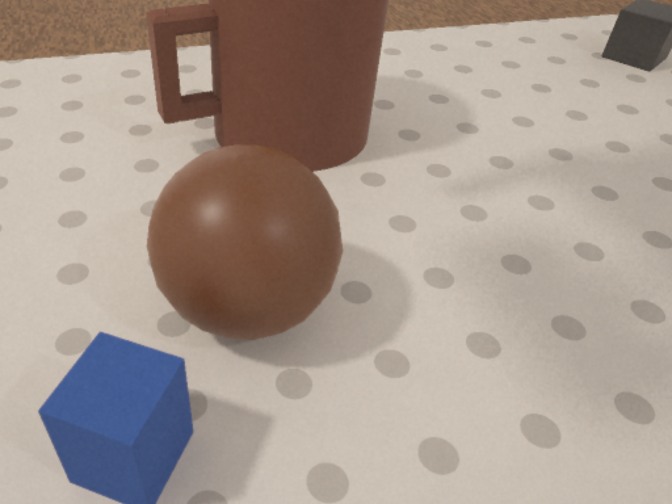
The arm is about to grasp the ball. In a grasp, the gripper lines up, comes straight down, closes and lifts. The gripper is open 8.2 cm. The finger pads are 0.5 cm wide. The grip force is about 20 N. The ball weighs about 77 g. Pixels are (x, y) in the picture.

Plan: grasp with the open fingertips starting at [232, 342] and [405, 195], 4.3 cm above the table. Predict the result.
The fingers miss it, and close on air.
